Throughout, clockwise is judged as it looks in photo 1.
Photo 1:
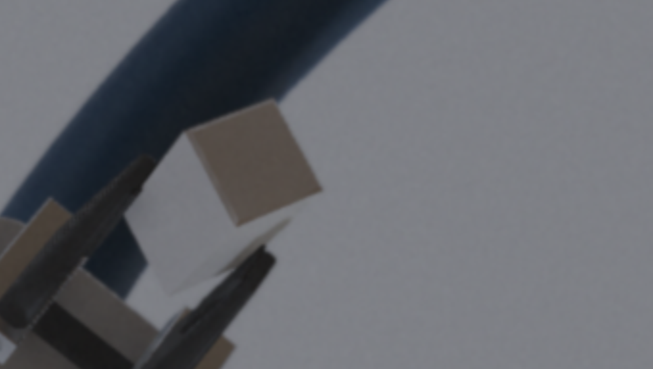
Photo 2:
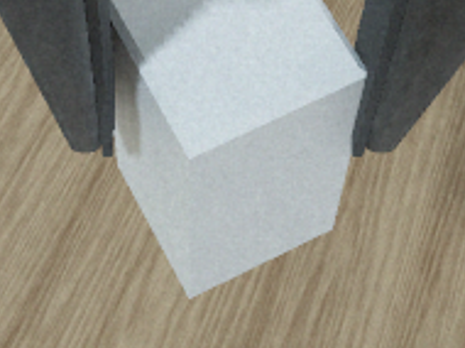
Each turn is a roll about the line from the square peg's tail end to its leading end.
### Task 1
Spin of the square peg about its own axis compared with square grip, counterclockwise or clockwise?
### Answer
Clockwise

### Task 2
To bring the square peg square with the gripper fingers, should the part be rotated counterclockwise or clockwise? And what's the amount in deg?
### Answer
Counterclockwise, 27°
